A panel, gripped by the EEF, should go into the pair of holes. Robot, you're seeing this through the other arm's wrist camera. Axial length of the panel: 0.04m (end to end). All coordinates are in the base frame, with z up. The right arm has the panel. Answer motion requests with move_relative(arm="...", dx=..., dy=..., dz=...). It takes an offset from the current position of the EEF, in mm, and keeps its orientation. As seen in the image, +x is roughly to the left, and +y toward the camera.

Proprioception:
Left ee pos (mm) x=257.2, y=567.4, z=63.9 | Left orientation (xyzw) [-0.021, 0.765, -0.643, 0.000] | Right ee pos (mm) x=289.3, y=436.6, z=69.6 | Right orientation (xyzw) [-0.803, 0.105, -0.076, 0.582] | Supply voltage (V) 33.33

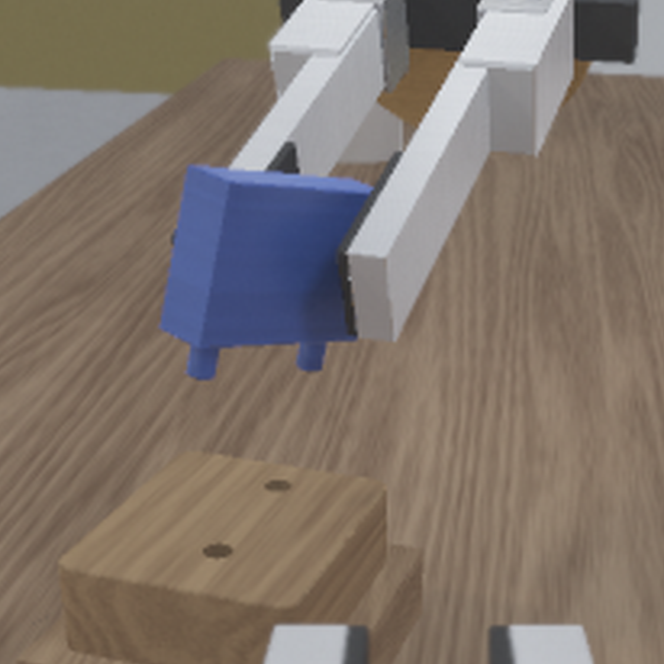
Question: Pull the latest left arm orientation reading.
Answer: [-0.021, 0.765, -0.643, 0.000]
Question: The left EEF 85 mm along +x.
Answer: move_relative(arm="left", dx=85.0, dy=0.0, dz=0.0)
